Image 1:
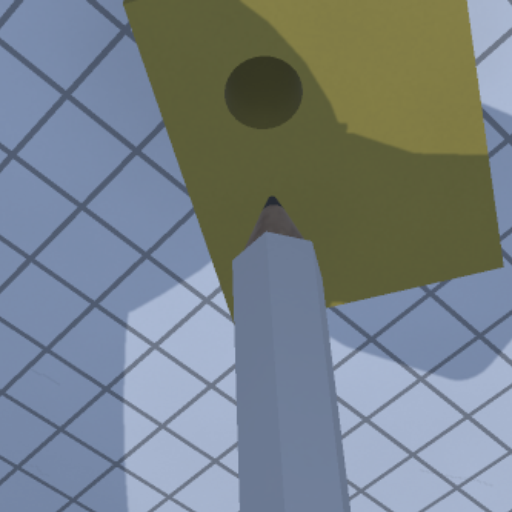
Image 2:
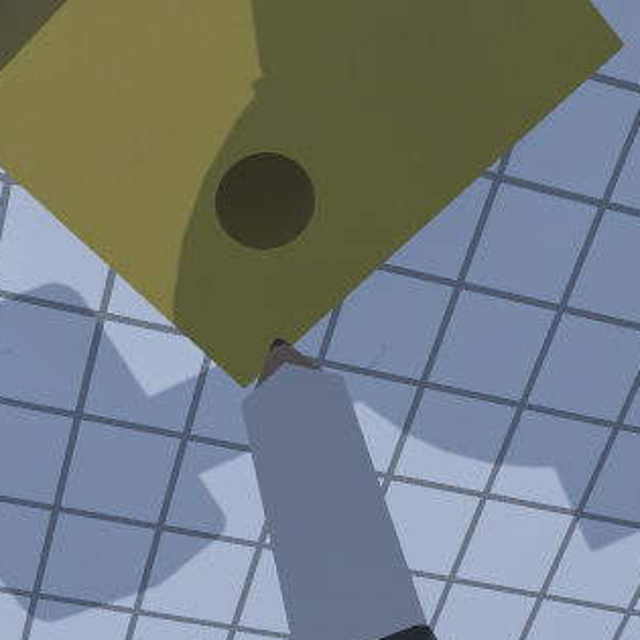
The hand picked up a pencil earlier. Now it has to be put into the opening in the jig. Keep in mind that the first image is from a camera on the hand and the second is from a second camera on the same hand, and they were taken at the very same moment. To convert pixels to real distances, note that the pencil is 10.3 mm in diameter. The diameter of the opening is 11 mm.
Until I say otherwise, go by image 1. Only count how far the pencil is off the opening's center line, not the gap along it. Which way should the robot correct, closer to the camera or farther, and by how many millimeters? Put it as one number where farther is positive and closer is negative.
+3 mm
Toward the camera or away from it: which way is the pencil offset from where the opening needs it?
Toward
